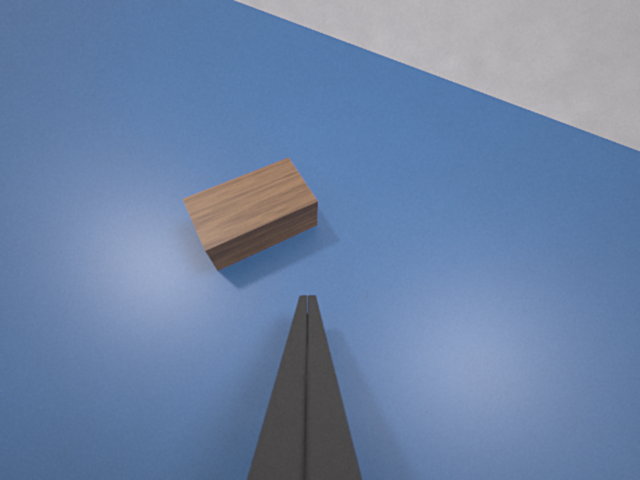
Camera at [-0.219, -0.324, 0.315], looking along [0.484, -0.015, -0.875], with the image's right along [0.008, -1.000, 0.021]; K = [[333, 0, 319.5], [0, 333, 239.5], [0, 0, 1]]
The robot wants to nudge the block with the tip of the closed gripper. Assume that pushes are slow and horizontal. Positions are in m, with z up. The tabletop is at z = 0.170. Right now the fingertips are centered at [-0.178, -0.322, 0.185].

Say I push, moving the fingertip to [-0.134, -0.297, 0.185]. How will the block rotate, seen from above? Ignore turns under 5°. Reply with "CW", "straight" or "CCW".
straight
